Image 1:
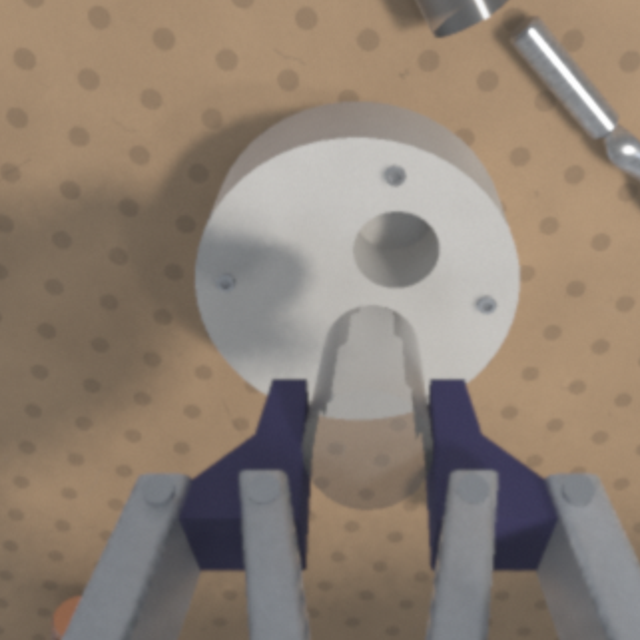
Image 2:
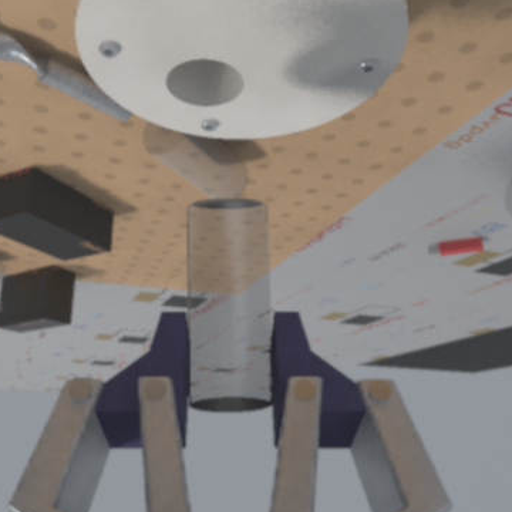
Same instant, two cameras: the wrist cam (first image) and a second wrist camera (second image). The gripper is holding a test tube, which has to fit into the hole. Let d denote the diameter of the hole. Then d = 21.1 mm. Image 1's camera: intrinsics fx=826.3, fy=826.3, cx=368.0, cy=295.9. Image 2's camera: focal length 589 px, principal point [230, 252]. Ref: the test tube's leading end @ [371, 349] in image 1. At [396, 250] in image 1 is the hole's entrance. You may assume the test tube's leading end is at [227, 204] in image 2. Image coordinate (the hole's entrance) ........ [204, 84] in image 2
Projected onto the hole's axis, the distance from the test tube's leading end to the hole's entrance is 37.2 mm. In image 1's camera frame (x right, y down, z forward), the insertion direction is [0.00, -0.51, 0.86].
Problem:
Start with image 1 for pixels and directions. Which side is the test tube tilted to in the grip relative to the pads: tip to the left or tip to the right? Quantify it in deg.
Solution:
Right, 1°
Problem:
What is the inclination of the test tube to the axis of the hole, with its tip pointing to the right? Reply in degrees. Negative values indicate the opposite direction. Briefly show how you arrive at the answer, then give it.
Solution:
Tip at [371, 349]
30 mm back along its center line: [369, 405]
If it were straight, that would be at [372, 445]
The difference has a component of 1.1 px to the left
At about 5.75 px/mm, that's 1.1 / 5.75 = 0.2 mm
Its rear end leans asin(0.2 / 30) = 0° that way
Answer: 0
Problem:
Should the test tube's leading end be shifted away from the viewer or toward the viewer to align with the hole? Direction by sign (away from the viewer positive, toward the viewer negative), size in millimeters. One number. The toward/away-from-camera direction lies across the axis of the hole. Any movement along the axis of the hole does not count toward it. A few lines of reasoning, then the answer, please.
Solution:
Image 1: tip at [371, 349], hole at [396, 250]
Image 2: tip at [227, 204], hole at [204, 84]
Let g be the gap along the axis, d the offset away from image 1's camera, and s the offset to the right in image 1
s ≈ -6.3 mm
In image 1 it looks 20.1 mm out along the axis: 0.46 g + 0.89 d + 0.03 s = 20.1
In image 2 it looks 27.9 mm out along the axis: 0.82 g - 0.58 d + 0.05 s = 27.9
Solving: g = 37.0 mm, d = 3.7 mm
Answer: -3.7
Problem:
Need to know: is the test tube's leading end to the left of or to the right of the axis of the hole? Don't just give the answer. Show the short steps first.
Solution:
Tip at [371, 349], hole at [396, 250]
Gap along the axis ≈ 37.2 mm
Pushed straight in, it lands at [371, 265]
Its miss has a component of 25.8 px to the left
Scale that way ≈ 4.09 px/mm
Offset = 25.8 / 4.09 = 6.3 mm
Answer: Left
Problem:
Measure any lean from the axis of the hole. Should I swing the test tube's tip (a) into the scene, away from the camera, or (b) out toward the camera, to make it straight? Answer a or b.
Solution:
b
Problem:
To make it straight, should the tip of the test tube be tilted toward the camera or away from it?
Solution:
The tip should be tilted 16° toward the camera.
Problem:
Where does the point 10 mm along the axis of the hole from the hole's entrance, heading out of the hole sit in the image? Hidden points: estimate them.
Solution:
[397, 270]
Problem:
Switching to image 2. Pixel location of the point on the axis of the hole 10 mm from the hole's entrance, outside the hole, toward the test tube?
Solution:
[204, 116]
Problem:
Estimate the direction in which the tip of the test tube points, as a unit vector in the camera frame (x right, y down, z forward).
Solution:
[-0.02, -1.00, 0.07]
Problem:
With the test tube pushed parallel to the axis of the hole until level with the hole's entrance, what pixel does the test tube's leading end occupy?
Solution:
[227, 75]
